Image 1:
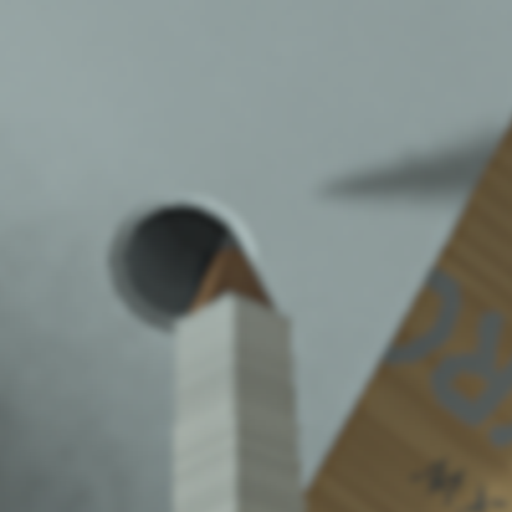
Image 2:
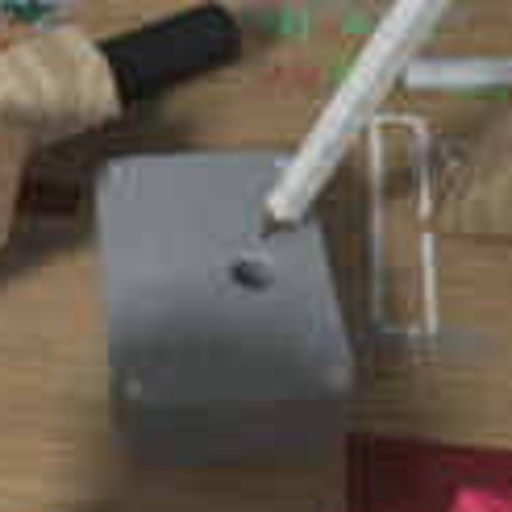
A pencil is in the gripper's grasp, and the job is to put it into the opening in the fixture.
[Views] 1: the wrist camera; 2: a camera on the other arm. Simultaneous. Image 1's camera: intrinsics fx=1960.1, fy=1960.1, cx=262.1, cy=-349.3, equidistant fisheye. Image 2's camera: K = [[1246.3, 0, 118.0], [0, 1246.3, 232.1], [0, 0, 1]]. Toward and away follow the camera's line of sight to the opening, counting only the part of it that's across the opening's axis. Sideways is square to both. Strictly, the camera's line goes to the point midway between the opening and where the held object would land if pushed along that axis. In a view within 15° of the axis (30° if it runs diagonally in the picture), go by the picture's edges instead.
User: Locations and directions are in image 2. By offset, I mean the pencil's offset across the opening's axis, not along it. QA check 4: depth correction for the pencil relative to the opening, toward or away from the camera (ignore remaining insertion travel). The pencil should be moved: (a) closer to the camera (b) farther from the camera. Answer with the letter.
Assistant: a
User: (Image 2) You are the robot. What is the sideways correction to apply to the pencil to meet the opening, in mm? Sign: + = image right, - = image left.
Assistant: -1.3 mm
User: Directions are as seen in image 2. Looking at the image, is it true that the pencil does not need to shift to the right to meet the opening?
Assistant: Yes
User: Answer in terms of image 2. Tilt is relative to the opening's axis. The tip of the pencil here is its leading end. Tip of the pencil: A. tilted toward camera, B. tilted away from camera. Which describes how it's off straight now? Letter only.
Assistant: B
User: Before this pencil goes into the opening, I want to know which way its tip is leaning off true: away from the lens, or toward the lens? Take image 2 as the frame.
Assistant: Away from the lens
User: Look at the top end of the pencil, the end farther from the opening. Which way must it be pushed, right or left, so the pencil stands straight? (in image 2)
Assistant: Left
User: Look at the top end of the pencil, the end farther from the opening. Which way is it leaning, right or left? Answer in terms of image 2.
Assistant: Right
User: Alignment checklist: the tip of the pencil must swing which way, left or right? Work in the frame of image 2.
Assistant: right
